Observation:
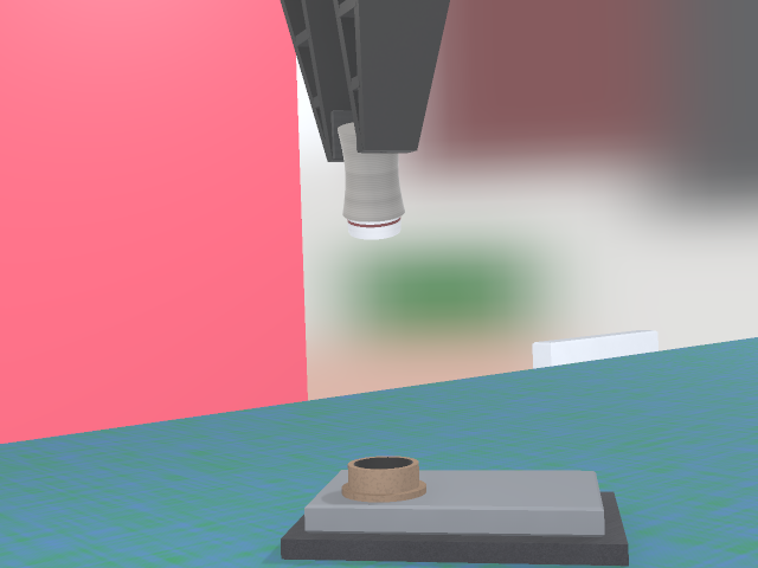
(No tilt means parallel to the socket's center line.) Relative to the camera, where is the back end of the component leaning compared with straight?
Toward the camera
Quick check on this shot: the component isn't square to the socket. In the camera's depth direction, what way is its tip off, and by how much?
Away from the camera, 20°
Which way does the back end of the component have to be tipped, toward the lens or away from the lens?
Away from the lens
